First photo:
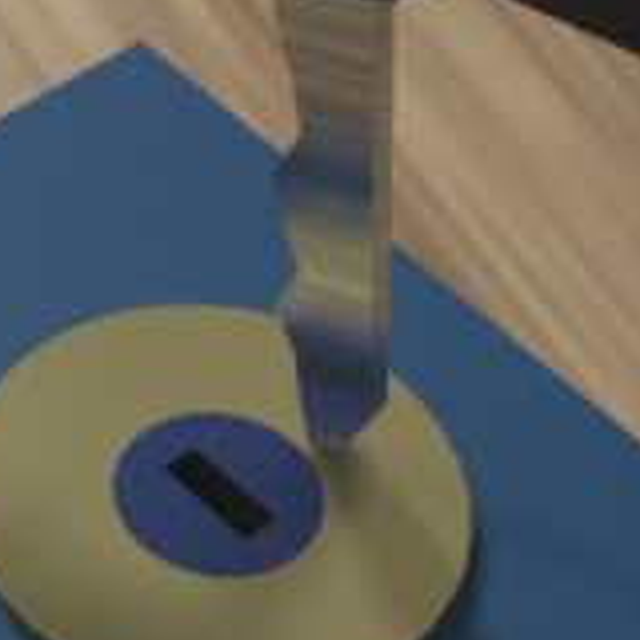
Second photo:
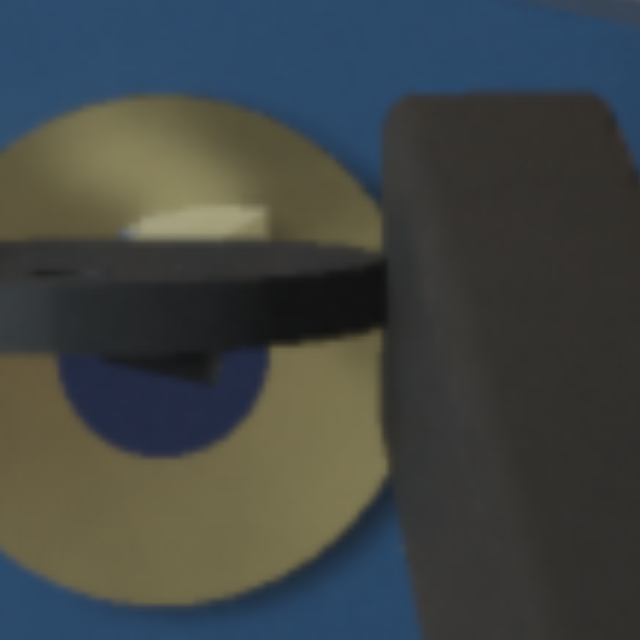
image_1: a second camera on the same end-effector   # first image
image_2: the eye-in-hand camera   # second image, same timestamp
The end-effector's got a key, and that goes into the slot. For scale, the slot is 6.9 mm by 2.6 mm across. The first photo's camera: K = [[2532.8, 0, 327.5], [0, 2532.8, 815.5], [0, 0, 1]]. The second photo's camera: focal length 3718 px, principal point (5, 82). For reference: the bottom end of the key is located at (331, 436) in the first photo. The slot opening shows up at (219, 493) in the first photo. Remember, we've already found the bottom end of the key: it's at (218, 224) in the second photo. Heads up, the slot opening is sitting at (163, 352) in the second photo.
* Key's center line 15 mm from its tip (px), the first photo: (330, 220)
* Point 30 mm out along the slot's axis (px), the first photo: (289, 92)
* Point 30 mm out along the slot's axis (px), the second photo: (207, 460)
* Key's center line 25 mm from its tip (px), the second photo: (155, 260)
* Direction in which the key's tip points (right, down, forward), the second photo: [0.18, -0.04, 0.98]
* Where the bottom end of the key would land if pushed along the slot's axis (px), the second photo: (218, 223)
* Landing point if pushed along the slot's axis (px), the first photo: (330, 441)

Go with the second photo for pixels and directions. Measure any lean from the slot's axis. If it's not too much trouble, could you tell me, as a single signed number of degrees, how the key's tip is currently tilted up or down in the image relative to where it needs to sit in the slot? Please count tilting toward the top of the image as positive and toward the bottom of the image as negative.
-3.9°

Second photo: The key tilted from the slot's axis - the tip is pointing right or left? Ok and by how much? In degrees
Right, 12.3°

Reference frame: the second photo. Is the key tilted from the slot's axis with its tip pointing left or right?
Right

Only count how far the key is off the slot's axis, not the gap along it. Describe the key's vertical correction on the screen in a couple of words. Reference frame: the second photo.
Move it down

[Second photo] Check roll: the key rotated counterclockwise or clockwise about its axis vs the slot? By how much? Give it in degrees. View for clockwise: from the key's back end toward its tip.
Counterclockwise, 14.7°

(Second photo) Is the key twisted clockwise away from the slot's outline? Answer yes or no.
No
